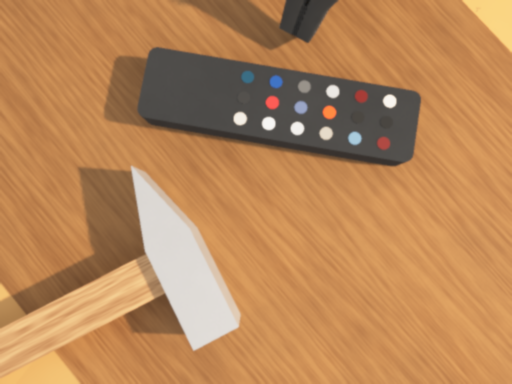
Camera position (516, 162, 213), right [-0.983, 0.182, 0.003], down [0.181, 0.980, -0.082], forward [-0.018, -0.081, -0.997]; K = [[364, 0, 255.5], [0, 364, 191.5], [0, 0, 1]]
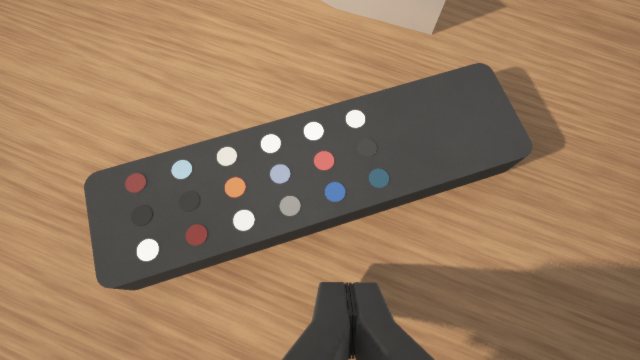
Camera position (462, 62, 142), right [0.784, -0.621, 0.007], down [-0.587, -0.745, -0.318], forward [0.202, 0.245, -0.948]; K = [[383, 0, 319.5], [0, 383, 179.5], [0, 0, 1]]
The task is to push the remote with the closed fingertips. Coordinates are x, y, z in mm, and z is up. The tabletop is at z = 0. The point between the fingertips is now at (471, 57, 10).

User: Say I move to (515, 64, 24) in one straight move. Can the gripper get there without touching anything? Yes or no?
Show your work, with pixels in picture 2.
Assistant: Path of the gripper's tip: (347, 302) to (441, 196)
Height above the table: 10 mm to 24 mm
Nothing is in the way.
Answer: Yes
